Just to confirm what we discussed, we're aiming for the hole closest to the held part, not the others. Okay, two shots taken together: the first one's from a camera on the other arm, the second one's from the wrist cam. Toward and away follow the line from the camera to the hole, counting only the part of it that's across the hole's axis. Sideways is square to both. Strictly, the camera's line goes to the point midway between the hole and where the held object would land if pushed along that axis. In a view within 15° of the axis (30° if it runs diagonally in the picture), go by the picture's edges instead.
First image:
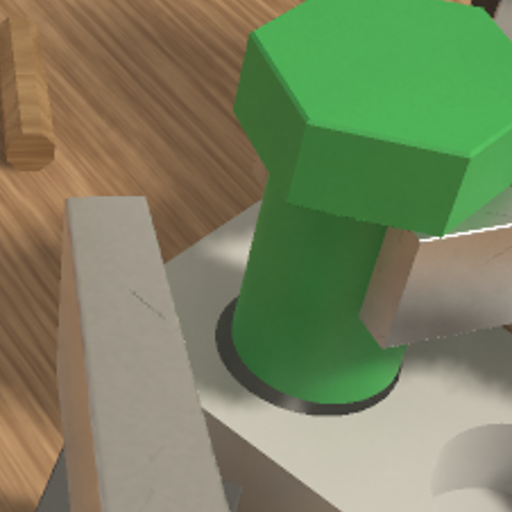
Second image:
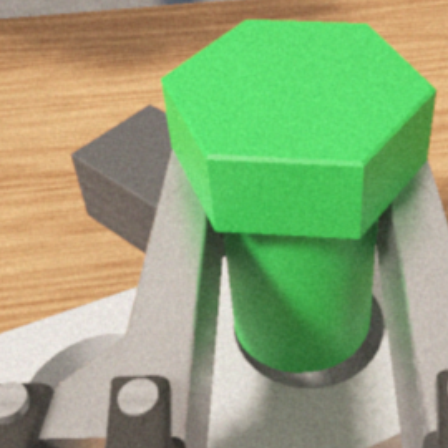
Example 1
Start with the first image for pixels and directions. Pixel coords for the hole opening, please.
(307, 346)
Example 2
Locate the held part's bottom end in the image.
(313, 346)
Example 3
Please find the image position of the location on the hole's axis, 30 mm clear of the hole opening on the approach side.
(346, 212)
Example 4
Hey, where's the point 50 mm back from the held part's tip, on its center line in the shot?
(386, 107)
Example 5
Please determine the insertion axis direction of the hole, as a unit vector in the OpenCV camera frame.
[-0.03, 0.73, 0.69]
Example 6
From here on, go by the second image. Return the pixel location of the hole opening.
(308, 321)
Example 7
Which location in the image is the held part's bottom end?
(301, 318)
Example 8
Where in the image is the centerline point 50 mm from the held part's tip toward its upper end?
(297, 124)
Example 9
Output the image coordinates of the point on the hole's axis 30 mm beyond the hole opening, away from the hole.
(308, 218)
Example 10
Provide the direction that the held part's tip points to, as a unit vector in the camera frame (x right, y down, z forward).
[0.02, 0.75, 0.66]
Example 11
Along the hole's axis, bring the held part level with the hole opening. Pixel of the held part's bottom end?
(301, 322)
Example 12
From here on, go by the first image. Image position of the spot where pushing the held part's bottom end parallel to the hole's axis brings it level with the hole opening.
(312, 352)
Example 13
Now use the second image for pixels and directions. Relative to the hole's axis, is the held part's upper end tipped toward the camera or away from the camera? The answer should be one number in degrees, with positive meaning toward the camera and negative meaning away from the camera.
0
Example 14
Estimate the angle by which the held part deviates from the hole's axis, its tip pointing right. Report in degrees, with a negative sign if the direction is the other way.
0
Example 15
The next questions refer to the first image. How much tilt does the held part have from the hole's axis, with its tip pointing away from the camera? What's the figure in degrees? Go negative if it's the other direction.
0
